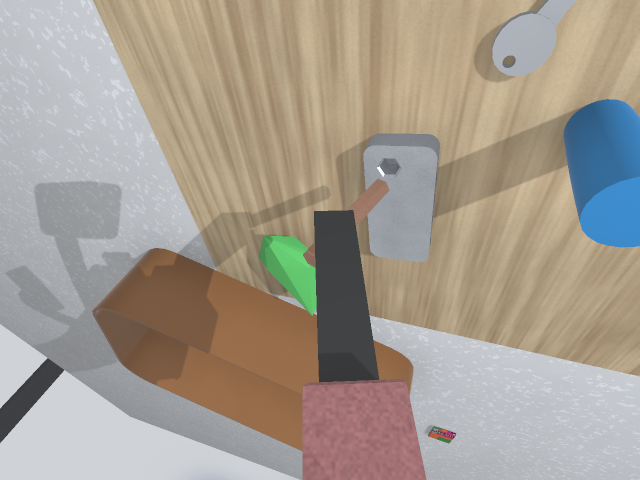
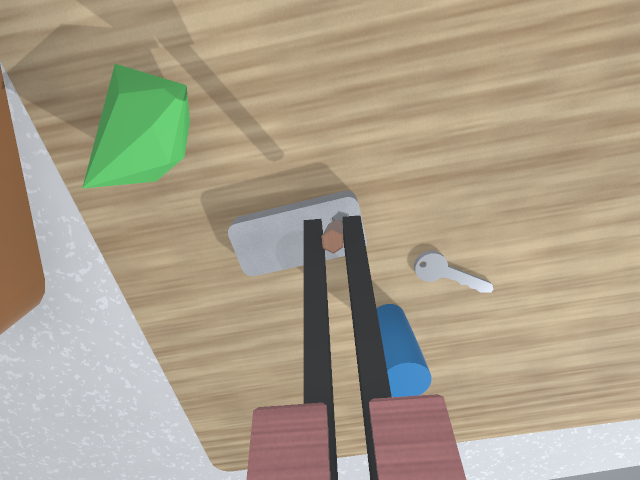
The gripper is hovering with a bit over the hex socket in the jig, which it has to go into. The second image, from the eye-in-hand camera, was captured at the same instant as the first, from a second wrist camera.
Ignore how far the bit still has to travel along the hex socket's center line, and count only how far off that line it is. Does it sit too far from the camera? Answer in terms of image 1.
Yes.
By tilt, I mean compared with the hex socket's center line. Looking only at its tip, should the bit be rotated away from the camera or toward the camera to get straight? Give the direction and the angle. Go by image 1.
Away from the camera, 5°
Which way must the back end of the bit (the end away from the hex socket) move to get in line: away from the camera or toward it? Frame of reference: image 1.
Toward it
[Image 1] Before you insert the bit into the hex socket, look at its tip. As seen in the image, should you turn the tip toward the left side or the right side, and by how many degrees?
The left side, 17 degrees
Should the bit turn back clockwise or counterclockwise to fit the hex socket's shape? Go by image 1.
counterclockwise
